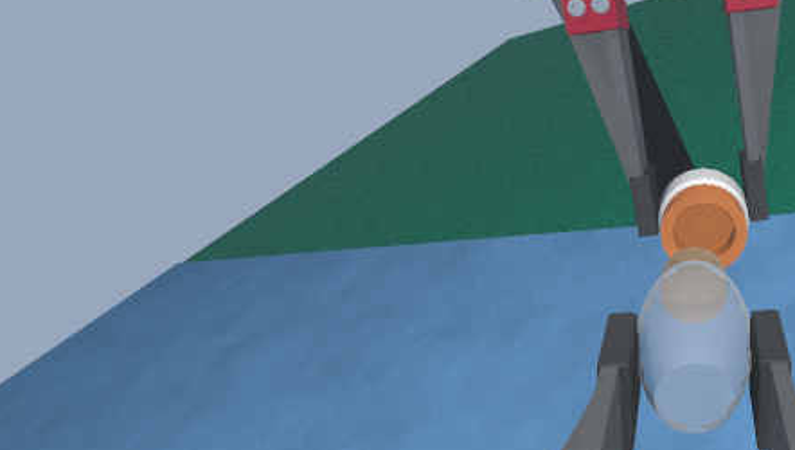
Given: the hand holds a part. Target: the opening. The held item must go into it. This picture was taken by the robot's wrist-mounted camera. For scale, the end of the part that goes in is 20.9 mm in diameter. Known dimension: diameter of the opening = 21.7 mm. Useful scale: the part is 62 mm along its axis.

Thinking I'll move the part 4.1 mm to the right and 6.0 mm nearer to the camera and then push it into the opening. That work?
Yes. It's already straight, so go ahead.
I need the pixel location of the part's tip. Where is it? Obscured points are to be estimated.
[693, 275]
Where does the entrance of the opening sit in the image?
[704, 233]
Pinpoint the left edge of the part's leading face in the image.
[663, 276]
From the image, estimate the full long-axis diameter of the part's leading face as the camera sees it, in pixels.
61 px
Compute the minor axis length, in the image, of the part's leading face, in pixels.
54 px
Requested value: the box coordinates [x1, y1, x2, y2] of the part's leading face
[663, 247, 723, 302]
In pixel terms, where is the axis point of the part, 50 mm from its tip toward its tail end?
[694, 367]
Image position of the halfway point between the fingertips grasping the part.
[694, 352]
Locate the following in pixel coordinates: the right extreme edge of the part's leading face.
[723, 274]
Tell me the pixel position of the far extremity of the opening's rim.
[705, 261]
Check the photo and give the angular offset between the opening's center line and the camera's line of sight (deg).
23.6°
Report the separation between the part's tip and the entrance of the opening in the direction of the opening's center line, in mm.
19.9 mm
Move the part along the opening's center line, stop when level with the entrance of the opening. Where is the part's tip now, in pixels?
[693, 249]
